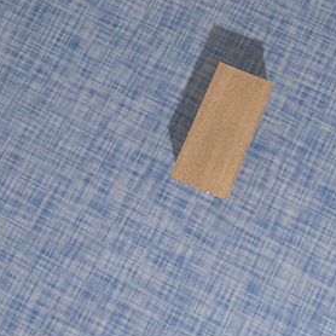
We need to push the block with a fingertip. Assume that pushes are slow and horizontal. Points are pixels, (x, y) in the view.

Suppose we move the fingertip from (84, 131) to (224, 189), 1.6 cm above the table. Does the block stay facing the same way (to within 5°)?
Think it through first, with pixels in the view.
In the view, it goes mostly right.
The center of mass is at (223, 133).
The push's line passes below the center of mass.
Pushing right, below the center of mass, turns it counterclockwise.
Answer: No
